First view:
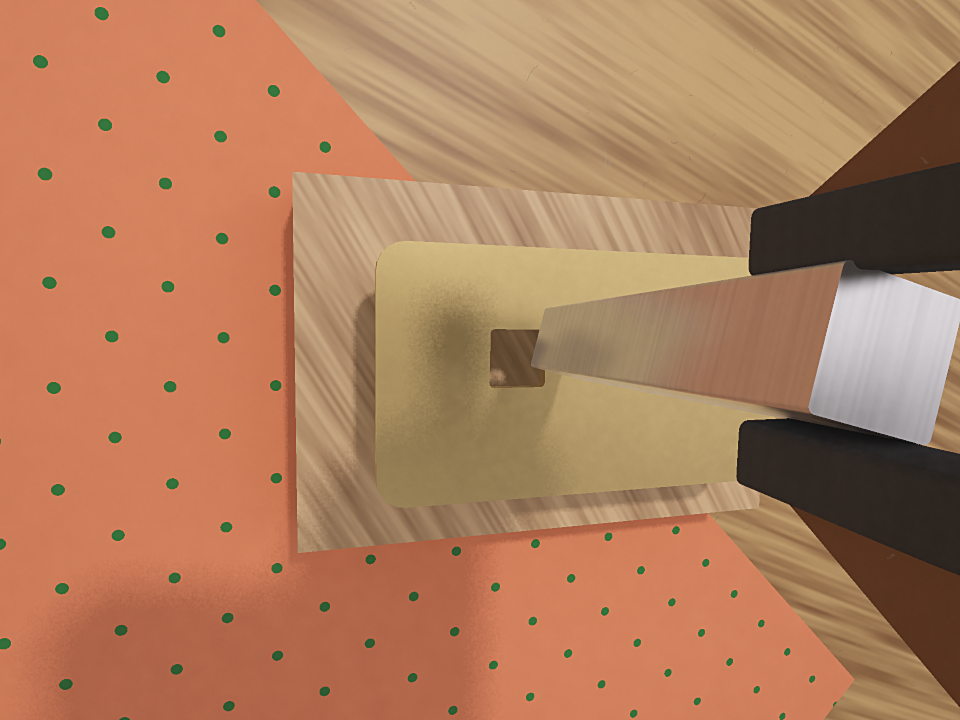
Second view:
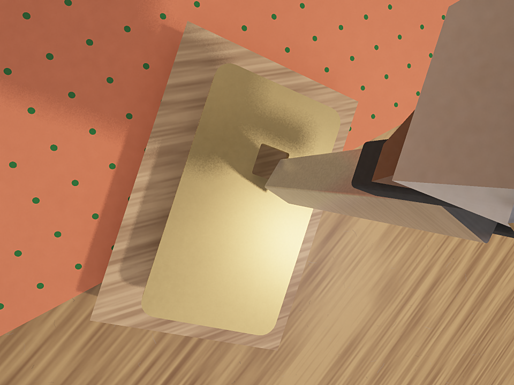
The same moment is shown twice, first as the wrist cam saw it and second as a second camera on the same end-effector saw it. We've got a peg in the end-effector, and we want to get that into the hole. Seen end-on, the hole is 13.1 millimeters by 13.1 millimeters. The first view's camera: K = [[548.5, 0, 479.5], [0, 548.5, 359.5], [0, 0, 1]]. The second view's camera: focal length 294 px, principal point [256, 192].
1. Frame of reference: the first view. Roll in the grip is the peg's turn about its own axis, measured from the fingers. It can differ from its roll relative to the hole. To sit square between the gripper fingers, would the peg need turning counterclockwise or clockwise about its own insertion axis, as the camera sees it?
Counterclockwise
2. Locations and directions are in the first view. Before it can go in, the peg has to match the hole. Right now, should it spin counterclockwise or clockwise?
counterclockwise
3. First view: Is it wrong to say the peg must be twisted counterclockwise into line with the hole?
No
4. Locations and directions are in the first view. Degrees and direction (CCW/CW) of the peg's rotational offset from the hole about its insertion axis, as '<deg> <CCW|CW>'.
15 CW
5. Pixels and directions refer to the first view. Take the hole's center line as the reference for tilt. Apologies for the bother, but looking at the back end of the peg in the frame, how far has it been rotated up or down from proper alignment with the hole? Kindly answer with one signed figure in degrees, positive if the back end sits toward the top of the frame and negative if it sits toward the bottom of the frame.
+2°
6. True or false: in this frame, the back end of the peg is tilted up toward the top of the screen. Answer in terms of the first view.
True
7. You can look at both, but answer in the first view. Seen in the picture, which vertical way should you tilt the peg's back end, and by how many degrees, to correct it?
Down, 2°
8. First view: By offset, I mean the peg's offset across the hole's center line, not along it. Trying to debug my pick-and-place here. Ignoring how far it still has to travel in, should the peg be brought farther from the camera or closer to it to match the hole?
Closer
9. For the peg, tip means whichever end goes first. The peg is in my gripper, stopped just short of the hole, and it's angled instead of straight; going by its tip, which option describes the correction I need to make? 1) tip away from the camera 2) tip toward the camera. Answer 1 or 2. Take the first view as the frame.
2
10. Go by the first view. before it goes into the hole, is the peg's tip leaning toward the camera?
no
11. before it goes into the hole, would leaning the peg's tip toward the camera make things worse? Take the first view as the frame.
no
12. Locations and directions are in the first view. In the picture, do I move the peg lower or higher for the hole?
Move it lower in the picture.
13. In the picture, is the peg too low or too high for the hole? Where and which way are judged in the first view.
It's too high in the picture.
